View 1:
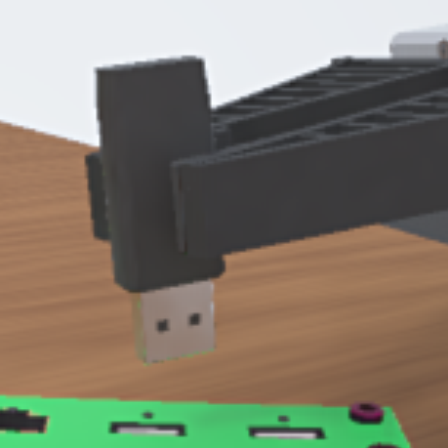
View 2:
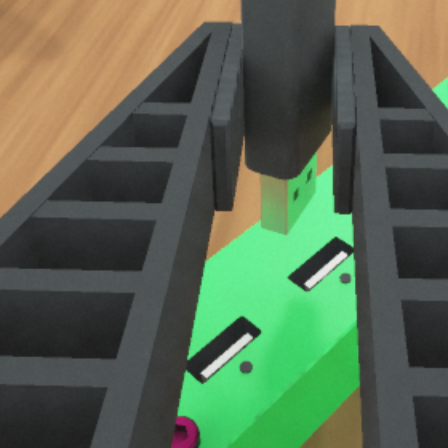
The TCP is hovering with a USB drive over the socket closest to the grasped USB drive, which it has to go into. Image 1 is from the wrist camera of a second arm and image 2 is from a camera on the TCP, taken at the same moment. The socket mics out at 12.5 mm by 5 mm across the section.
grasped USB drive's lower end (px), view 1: (176, 353)
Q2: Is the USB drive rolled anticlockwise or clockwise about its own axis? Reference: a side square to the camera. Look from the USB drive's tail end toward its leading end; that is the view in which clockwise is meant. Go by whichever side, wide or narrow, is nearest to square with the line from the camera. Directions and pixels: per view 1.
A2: anticlockwise
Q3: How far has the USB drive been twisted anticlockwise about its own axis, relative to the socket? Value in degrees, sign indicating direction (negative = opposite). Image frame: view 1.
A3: 21
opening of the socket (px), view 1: (147, 428)
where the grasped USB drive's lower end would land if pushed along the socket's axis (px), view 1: (172, 435)
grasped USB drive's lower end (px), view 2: (289, 210)
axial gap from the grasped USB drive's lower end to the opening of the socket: 13.8 mm
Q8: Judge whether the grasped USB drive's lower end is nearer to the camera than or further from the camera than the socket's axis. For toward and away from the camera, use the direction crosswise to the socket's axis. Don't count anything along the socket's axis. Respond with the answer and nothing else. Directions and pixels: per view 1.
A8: nearer
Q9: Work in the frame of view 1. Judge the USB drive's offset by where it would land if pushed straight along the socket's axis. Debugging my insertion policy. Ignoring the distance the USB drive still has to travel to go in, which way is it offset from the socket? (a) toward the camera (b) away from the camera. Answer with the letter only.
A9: a
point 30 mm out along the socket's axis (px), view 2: (311, 124)
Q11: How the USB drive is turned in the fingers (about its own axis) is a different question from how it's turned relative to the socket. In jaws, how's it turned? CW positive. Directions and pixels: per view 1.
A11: +22°
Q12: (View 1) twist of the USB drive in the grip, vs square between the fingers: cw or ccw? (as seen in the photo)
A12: cw
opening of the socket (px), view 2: (322, 263)
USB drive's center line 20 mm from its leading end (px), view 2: (289, 103)
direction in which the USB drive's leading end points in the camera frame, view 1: [0.13, 0.97, 0.22]
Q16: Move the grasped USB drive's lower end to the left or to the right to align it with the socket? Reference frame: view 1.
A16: left
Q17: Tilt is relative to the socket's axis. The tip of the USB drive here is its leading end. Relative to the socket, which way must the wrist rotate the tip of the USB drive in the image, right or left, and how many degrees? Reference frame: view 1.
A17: Left, 7 degrees
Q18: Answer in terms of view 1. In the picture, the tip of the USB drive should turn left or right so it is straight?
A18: left
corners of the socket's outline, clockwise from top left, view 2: (285, 277), (335, 235), (357, 249), (307, 293)
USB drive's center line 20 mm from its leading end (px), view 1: (165, 228)
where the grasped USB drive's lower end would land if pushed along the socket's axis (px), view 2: (295, 269)
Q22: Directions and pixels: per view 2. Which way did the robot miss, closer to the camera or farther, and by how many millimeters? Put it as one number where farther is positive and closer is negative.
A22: -0.8 mm
